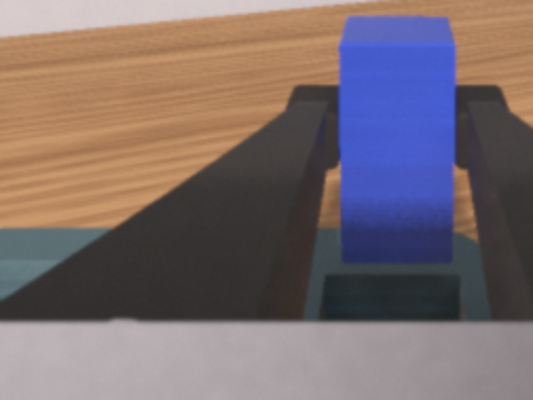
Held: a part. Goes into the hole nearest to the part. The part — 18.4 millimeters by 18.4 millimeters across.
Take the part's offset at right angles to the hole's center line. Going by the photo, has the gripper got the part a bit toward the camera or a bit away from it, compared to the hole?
A bit away from the camera, 2 mm.
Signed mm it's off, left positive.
-1 mm
